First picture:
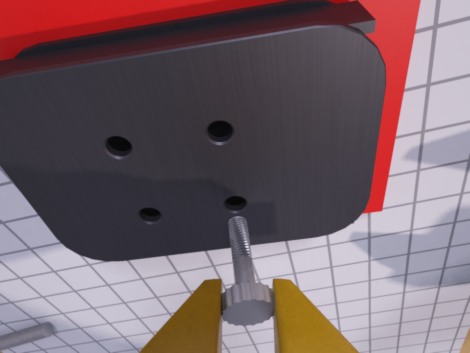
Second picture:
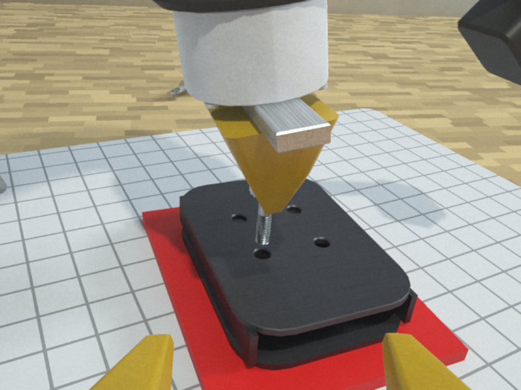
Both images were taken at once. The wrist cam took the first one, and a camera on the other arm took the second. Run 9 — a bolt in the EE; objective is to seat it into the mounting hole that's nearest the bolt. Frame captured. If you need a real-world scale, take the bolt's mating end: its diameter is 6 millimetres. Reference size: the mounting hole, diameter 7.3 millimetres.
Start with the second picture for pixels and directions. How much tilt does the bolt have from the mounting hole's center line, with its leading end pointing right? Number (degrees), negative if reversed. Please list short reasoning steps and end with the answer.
Leading end at [262, 241]
10 mm back along its center line: [264, 222]
If it were straight, that would be at [264, 221]
The difference has a component of 0.1 px right
At about 2.39 px/mm, that's 0.1 / 2.39 = 0.0 mm
Its back end leans asin(0.0 / 10) = 0° that way
=> 0

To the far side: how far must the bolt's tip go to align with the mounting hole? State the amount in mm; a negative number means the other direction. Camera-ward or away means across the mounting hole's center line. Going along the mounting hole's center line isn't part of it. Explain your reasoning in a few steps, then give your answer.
The second picture: leading end at [262, 241], mounting hole at [262, 253]
The first picture: leading end at [237, 221], mounting hole at [235, 204]
Let g be the gap along the axis, d the offset away from the second picture's camera, and s the offset to the right in the second picture
s ≈ -0.6 mm
In the second picture it looks 5.2 mm out along the axis: 0.8 g + 0.6 d = 5.2
In the first picture it looks 0.3 mm across the axis (right is positive): -0.95 d + 0.33 s = 0.3
Solving: g = 6.9 mm, d = -0.5 mm
=> 0.5

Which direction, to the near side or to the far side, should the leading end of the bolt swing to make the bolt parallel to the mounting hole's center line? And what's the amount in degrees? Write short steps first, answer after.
Leading end at [262, 241]
10 mm back along its center line: [264, 222]
If it were straight, that would be at [264, 221]
The difference has a component of 0.8 px to the near side
At about 1.31 px/mm, that's 0.8 / 1.31 = 0.6 mm
Its back end leans asin(0.6 / 10) = 3° that way, so its leading end points to the far side
=> Near side, 3 degrees
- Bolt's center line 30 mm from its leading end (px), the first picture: [248, 310]
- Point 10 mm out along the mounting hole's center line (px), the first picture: [236, 228]
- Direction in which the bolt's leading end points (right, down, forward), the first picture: [-0.09, -0.68, 0.73]
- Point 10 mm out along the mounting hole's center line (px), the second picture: [264, 234]
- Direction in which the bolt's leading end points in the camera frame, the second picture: [-0.07, 0.83, 0.55]
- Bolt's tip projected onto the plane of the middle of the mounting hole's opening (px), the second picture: [261, 254]
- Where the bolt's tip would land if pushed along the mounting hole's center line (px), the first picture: [236, 206]
